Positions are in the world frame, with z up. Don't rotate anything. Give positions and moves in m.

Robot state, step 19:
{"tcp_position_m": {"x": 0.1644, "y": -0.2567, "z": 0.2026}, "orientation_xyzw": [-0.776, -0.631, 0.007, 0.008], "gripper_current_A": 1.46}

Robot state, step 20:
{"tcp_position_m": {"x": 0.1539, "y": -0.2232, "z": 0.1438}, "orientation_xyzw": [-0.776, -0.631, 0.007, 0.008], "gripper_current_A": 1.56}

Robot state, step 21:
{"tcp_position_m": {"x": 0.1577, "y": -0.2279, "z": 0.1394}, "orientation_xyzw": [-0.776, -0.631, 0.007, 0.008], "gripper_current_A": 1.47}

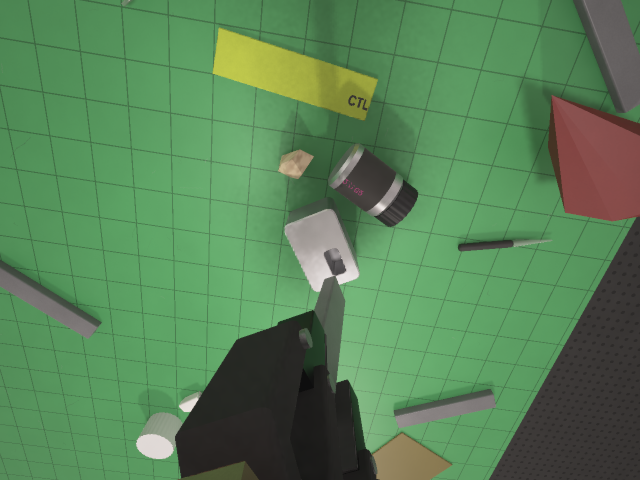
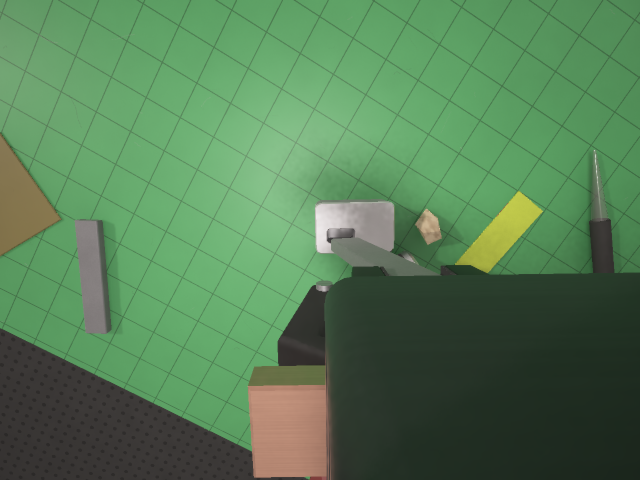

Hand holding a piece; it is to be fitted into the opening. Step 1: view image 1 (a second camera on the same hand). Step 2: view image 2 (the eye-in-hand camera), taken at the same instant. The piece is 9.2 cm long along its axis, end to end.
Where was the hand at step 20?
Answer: {"x": 0.1539, "y": -0.2232, "z": 0.1438}

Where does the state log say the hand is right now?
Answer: {"x": 0.1577, "y": -0.2279, "z": 0.1394}

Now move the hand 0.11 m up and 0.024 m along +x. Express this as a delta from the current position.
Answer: {"x": 0.0240, "y": 0.0000, "z": 0.1100}
